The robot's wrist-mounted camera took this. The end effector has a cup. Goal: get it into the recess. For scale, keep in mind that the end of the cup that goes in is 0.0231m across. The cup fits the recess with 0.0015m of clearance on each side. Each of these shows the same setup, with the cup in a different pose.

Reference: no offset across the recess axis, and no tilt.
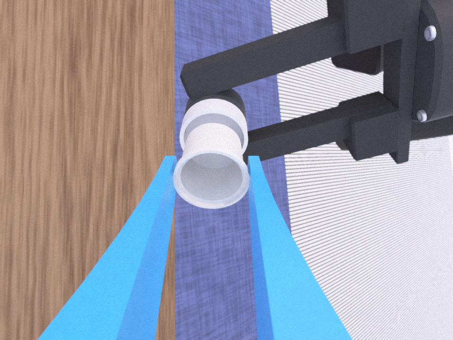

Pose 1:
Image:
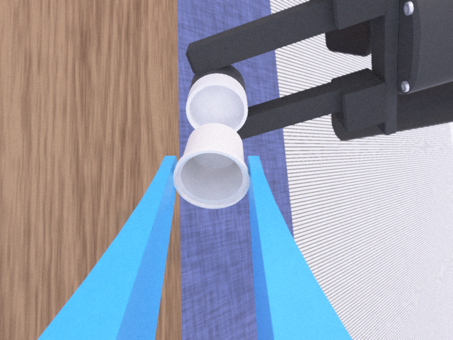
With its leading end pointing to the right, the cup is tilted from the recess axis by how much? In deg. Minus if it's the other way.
2
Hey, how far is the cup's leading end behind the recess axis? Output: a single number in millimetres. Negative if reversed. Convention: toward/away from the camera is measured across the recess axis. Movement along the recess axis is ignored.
3.2
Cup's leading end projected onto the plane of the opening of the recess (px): (216, 117)

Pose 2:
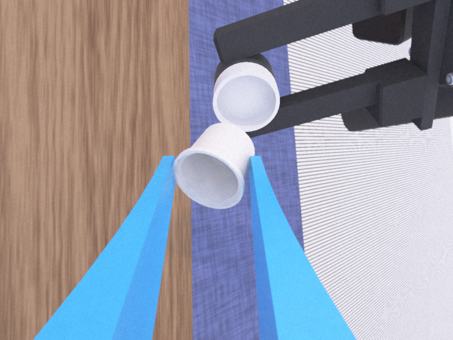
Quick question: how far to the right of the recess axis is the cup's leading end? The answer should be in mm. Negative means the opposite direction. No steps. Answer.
-8.8
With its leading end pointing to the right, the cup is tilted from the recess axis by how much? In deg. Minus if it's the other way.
20
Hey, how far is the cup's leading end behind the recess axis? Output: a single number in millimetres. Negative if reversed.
9.2
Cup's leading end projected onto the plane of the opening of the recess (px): (227, 122)
